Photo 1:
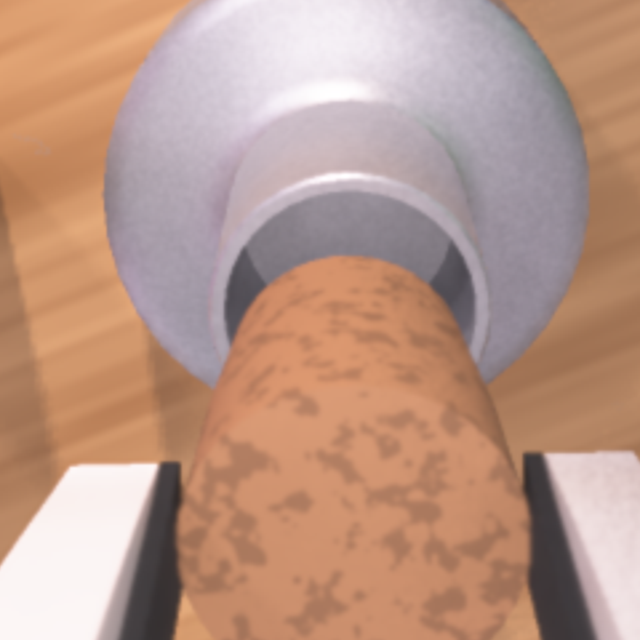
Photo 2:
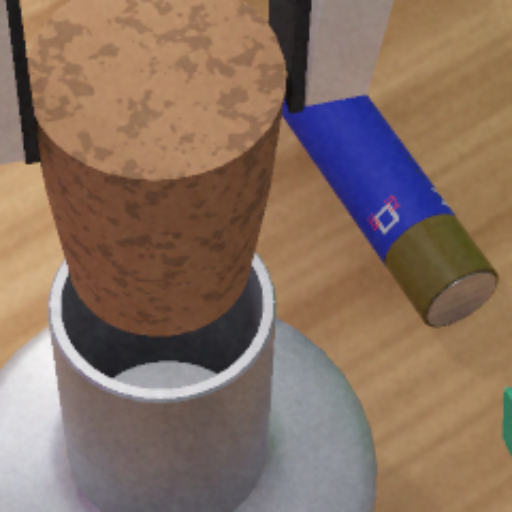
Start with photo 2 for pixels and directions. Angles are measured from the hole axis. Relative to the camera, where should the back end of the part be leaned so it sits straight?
Away from the camera

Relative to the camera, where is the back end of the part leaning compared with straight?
Toward the camera

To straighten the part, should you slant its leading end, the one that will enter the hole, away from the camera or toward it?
toward

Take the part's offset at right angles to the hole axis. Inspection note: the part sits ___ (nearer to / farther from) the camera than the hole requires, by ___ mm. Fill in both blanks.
Nearer to, 1.2 mm

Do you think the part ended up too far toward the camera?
Yes
